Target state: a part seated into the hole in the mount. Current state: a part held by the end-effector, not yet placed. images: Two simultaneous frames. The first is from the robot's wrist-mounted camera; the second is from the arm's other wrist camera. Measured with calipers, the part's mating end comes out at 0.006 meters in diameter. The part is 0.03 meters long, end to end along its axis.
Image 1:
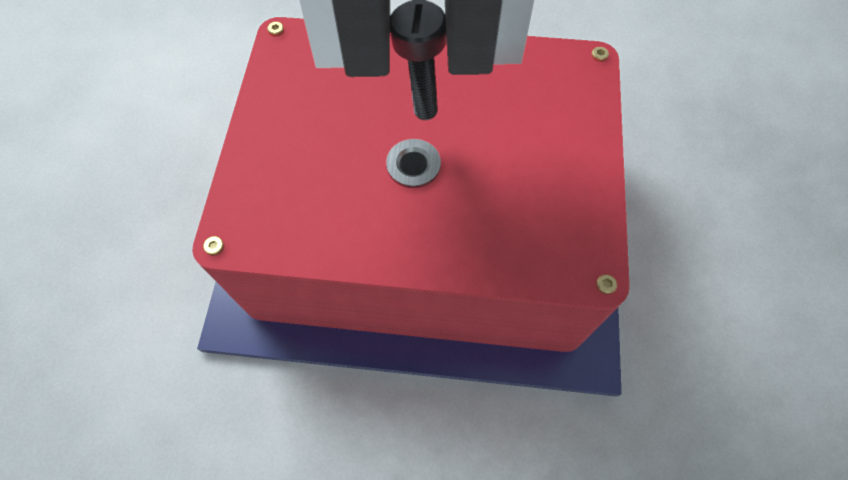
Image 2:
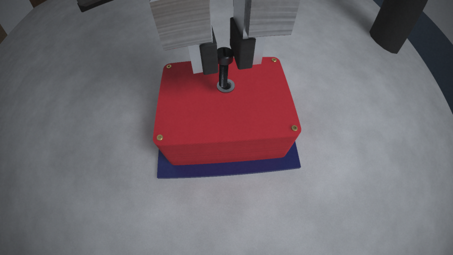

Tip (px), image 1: (426, 111)
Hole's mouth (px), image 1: (413, 161)
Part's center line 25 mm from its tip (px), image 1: (418, 35)
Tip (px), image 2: (223, 84)
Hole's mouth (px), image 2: (225, 85)
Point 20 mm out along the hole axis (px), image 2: (225, 66)
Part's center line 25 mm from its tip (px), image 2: (224, 57)
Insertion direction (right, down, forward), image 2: [0.01, 0.49, 0.87]
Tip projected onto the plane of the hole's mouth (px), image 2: (223, 93)
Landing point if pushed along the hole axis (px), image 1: (426, 135)
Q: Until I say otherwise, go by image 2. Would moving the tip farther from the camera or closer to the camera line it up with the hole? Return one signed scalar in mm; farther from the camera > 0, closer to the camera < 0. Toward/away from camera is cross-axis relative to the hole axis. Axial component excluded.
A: 8.3
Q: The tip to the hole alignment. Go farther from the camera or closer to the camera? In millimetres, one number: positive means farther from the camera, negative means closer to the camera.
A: 8.3
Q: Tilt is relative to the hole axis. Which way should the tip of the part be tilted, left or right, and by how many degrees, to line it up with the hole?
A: Right, 3 degrees
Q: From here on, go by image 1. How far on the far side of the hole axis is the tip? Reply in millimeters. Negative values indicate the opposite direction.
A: 7.8
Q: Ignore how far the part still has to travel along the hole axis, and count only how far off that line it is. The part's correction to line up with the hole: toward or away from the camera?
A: Toward
